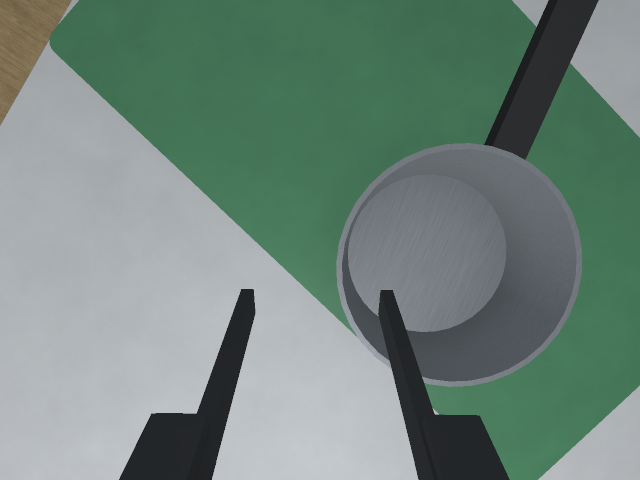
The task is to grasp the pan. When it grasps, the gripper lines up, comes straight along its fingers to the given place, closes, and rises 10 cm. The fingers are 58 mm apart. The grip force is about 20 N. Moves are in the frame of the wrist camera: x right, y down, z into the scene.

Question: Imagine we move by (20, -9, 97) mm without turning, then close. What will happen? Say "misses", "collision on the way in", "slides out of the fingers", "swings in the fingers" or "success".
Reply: swings in the fingers

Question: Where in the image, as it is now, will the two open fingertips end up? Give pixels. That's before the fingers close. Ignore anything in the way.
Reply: (305, 265) and (383, 265)

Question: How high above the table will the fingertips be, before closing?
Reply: 22 mm
